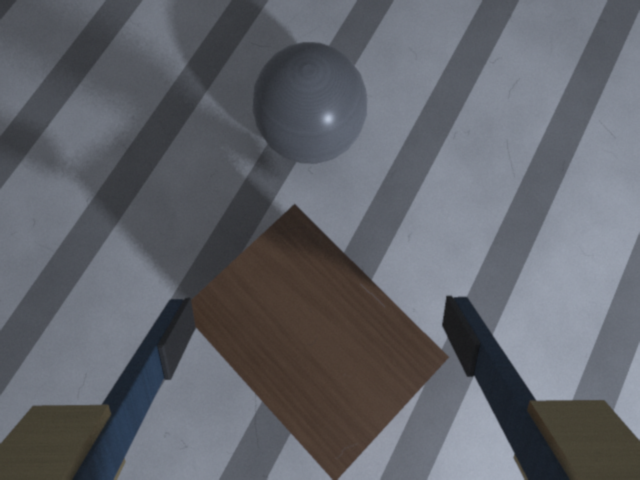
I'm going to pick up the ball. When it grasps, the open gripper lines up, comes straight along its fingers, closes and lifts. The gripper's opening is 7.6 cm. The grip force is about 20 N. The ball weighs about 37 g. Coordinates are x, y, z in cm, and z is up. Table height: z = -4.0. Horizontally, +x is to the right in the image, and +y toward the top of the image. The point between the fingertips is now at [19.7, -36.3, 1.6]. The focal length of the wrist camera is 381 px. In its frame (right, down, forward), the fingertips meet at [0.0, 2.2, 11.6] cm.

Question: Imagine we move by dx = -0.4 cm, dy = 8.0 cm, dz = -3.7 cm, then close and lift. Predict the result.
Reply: It's held firmly, and lifts cleanly.

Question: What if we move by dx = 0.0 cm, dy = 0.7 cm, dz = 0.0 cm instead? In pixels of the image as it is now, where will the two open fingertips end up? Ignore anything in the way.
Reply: [195, 290] and [442, 288]

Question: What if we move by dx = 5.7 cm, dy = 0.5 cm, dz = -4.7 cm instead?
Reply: [362, 300] and [540, 299]

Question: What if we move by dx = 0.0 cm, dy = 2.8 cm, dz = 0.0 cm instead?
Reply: [199, 224] and [438, 222]

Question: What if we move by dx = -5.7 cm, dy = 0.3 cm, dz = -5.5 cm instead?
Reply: [106, 307] and [277, 305]
